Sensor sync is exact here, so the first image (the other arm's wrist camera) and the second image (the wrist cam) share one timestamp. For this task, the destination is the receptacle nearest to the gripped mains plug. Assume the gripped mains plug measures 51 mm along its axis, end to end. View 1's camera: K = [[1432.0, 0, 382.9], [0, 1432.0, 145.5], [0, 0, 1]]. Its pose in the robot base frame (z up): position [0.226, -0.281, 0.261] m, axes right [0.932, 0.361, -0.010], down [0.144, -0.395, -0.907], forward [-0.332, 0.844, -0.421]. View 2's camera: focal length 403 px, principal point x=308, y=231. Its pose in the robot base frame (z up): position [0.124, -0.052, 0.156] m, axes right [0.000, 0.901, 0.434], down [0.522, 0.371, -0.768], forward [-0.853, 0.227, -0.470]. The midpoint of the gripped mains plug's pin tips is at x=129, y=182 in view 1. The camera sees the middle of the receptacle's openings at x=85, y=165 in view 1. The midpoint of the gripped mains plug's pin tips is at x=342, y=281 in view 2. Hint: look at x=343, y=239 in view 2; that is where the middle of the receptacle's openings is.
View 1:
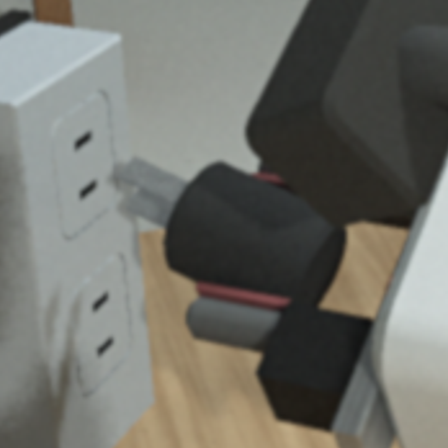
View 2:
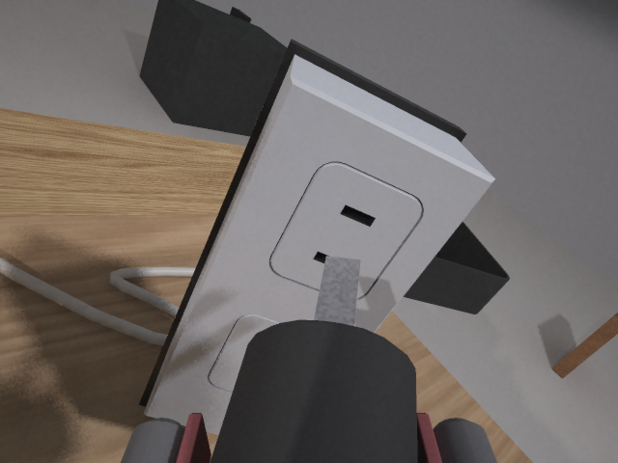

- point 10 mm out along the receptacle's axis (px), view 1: x=122, y=171
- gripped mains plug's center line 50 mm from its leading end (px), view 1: x=315, y=273
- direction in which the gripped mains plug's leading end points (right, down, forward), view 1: [-0.88, -0.40, 0.27]
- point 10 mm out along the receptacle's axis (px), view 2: x=347, y=267
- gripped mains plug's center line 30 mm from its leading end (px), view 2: x=318, y=444
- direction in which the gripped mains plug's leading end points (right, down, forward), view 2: [0.17, -0.67, 0.72]
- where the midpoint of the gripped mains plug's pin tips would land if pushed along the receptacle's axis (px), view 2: x=338, y=249
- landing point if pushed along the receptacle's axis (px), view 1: x=87, y=175
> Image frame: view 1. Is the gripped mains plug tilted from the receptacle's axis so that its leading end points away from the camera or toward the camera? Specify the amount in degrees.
toward, 4°
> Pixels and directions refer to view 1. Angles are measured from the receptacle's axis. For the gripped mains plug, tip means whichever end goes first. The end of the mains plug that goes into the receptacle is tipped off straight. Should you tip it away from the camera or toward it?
away
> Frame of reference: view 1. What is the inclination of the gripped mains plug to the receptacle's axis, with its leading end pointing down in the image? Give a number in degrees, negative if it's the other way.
-15
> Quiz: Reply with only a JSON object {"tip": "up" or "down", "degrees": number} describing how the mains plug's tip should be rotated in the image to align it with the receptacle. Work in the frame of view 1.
{"tip": "down", "degrees": 15}
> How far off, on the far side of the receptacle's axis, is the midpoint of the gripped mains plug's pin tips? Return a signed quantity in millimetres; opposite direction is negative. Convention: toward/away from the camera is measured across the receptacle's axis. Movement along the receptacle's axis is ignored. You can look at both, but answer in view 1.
2
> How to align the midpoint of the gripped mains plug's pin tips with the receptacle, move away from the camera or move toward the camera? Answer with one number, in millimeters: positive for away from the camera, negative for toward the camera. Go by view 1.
-2
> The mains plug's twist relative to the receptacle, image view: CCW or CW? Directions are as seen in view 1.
CCW
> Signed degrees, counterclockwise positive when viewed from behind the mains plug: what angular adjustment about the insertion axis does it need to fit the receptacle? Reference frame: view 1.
-26
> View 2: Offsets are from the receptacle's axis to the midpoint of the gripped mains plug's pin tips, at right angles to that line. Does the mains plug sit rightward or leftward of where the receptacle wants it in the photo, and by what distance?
Leftward, 1 mm
